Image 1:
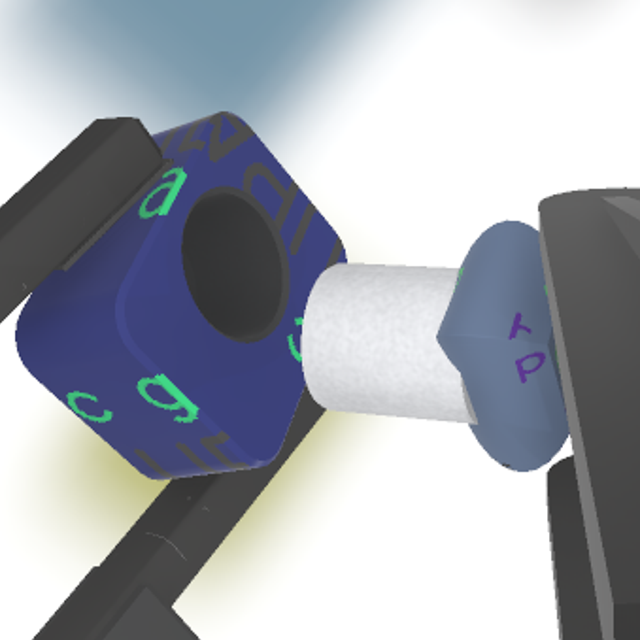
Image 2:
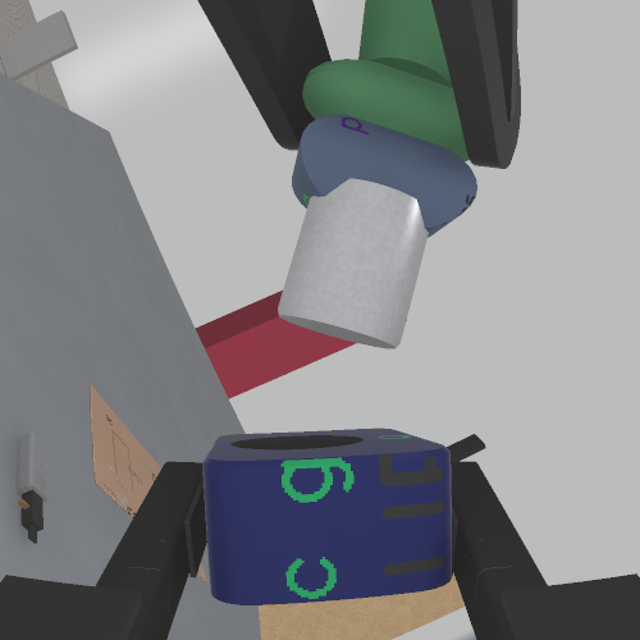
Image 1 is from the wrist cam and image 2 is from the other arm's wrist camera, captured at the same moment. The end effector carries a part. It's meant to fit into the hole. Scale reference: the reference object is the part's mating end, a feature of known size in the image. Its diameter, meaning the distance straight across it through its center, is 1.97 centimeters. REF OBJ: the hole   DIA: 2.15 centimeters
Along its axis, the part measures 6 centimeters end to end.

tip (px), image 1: (332, 336)
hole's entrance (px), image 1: (238, 264)
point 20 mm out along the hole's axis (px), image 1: (348, 236)
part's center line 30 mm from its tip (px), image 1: (551, 351)
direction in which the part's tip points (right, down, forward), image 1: [-0.93, -0.04, 0.37]
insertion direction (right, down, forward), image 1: [-0.82, 0.19, 0.55]
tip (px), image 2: (337, 332)
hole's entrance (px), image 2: (297, 441)
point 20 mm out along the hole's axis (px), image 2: (293, 326)
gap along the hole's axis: 1.78 cm
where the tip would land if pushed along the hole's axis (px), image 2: (341, 447)
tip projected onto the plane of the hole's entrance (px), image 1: (233, 355)

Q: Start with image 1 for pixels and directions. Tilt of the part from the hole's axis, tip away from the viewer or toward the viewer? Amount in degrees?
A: toward, 11°

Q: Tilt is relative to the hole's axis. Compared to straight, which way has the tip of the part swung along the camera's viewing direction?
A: Toward the camera

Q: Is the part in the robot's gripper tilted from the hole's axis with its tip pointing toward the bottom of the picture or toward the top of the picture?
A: up

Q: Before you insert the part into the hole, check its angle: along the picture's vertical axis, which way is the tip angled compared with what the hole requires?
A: Up

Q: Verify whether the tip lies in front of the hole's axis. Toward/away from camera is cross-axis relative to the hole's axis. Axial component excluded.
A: yes

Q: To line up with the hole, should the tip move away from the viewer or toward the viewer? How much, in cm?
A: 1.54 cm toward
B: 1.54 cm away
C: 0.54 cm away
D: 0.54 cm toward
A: C
